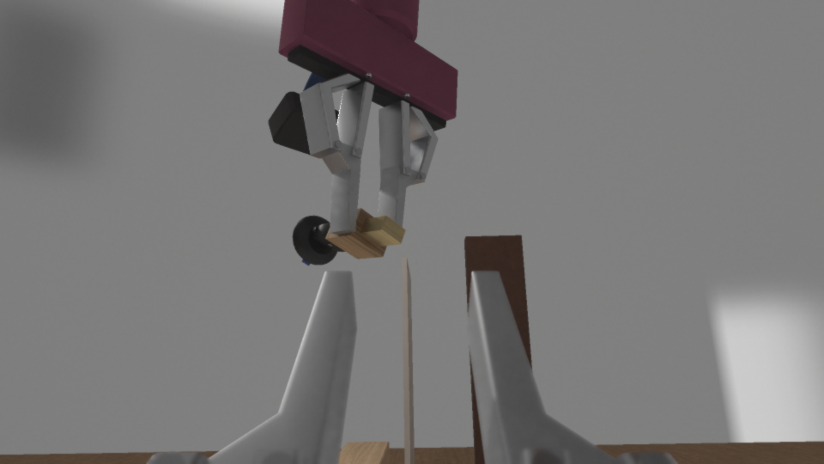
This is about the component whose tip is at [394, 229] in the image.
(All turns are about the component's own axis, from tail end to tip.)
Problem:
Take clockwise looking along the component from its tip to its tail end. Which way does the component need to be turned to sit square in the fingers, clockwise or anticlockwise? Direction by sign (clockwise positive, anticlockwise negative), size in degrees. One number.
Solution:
-19.2
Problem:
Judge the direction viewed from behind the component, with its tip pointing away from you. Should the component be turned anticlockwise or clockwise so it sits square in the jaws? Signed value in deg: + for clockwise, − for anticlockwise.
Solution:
19.2
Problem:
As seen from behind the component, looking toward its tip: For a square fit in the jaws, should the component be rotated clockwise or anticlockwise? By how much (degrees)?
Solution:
19.2 degrees clockwise
